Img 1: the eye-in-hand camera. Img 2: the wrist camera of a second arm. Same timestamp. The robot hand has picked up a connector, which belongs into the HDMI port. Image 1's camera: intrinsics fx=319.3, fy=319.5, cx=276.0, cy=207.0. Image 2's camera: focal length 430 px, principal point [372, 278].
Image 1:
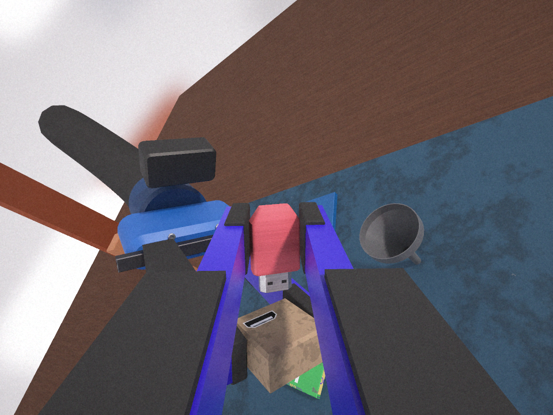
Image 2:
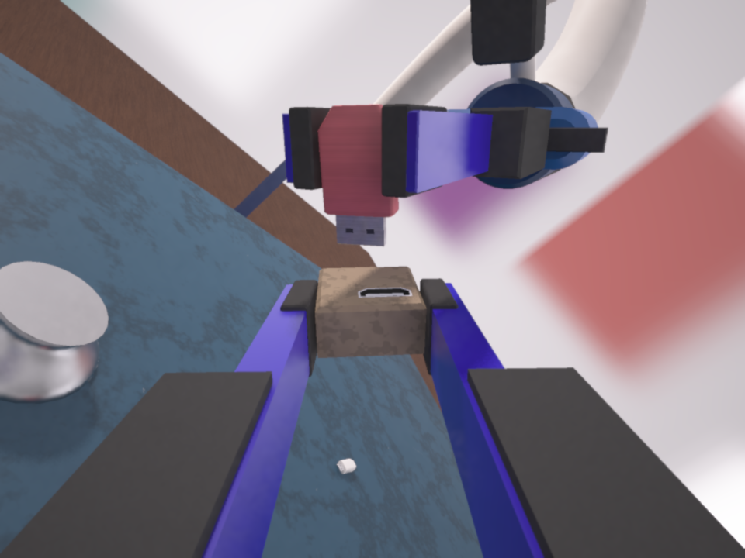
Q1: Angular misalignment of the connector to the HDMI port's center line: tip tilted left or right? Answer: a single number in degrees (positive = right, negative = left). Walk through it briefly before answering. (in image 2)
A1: Tip at [362, 243]
30 mm back along its center line: [358, 134]
If it were straight, that would be at [361, 134]
The difference has a component of 3.5 px left
At about 3.81 px/mm, that's 3.5 / 3.81 = 0.9 mm
Its tail end leans asin(0.9 / 30) = 2° that way, so its tip points right
Final answer: 2
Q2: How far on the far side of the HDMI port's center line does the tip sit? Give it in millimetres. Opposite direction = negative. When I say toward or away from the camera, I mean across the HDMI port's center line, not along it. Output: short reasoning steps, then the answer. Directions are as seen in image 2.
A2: Image 2: tip at [362, 243], HDMI port at [384, 292]
Image 1: tip at [275, 289], HDMI port at [261, 319]
Let g be the gap along the axis, d the offset away from image 2's camera, and s the offset to the right in image 2
s ≈ -6.4 mm
In image 2 it looks 14.2 mm out along the axis: 0.91 g + 0.42 d + 0.01 s = 14.2
In image 1 it looks 12.0 mm out along the axis: 0.83 g - 0.5 d - 0.24 s = 12.0
Solving: g = 14.3 mm, d = 2.9 mm
Final answer: 2.9
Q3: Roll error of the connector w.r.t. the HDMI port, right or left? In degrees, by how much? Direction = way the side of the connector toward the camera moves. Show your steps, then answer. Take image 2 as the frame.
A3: Across its tip, its midline runs from [339, 241] to [386, 244]
Matched to the HDMI port, that would run from [338, 244] to [386, 241]
So it's rolled about 20° left
Final answer: Left, 20°
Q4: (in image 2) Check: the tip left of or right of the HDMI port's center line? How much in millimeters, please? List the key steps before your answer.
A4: Tip at [362, 243], HDMI port at [384, 292]
Gap along the axis ≈ 14.3 mm
Pushed straight in, it lands at [363, 288]
Its miss has a component of 21.5 px left
Scale that way ≈ 3.34 px/mm
Offset = 21.5 / 3.34 = 6.4 mm
Final answer: Left, 6.4 mm
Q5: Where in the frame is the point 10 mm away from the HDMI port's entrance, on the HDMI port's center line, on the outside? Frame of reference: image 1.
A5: [260, 299]
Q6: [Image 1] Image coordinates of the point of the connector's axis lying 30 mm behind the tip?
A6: [274, 222]
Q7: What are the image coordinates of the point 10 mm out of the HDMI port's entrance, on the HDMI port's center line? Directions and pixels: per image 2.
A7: [385, 260]
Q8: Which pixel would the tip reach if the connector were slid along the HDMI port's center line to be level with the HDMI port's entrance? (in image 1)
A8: [277, 318]
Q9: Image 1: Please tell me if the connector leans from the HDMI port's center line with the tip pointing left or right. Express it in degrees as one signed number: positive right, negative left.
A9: -2
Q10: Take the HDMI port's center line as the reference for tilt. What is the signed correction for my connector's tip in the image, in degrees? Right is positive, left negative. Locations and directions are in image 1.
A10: 2°
